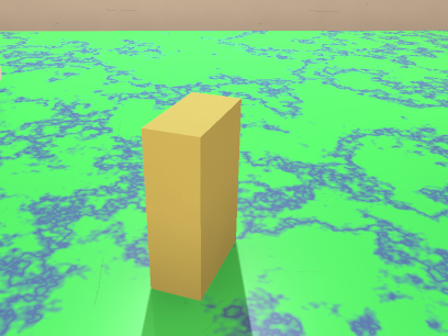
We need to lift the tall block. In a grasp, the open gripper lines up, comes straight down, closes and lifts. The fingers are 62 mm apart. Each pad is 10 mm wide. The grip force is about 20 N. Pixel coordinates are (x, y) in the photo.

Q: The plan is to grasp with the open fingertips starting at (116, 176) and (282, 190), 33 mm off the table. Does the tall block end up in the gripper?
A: Yes
